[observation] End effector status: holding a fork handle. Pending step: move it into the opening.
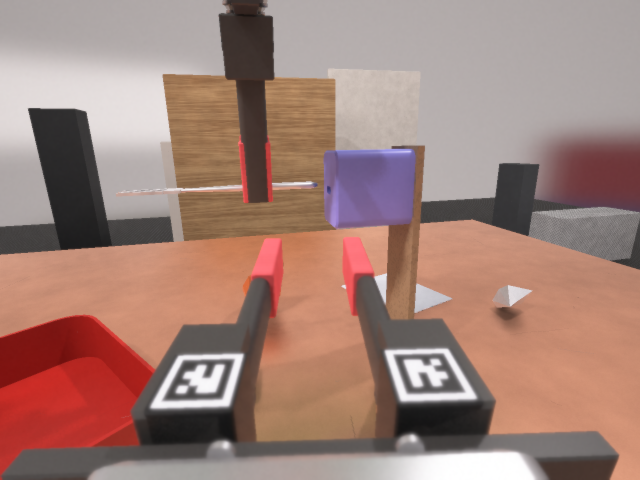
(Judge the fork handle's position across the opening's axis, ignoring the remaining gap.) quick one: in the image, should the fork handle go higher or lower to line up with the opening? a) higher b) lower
b

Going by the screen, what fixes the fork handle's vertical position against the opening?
Bring it lower
